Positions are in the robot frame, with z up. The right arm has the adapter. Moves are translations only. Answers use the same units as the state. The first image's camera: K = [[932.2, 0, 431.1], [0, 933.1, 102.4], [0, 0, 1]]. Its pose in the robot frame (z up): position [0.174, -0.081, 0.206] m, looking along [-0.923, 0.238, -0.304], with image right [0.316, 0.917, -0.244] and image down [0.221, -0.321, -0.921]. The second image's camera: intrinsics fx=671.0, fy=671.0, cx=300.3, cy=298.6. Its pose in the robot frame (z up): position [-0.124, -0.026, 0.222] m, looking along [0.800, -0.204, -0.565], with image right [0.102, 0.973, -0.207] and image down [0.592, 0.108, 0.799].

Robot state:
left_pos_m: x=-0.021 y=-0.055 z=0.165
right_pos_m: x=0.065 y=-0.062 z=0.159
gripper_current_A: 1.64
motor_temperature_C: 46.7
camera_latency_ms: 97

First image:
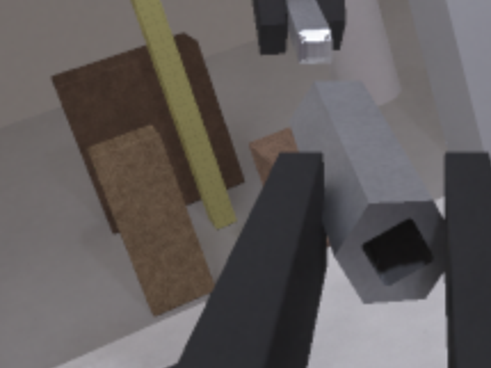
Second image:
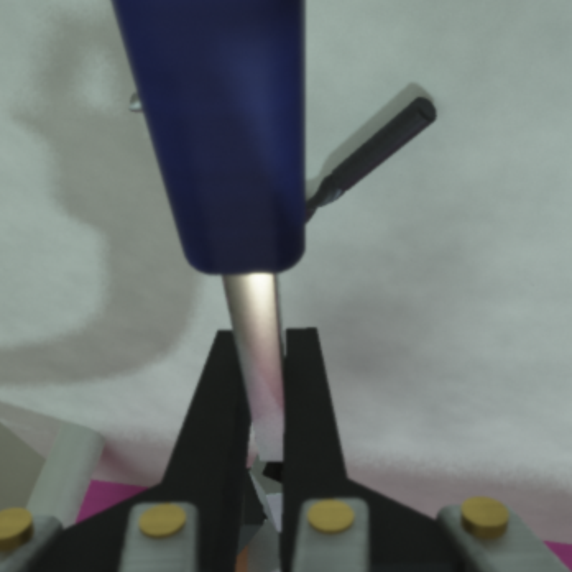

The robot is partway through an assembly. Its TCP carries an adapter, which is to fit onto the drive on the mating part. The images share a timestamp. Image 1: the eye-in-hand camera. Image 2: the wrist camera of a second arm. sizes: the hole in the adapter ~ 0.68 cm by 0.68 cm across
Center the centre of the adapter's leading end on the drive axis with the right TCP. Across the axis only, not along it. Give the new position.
x=0.065 y=-0.061 z=0.162
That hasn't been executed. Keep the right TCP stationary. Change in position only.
x=0.000 y=0.000 z=0.000
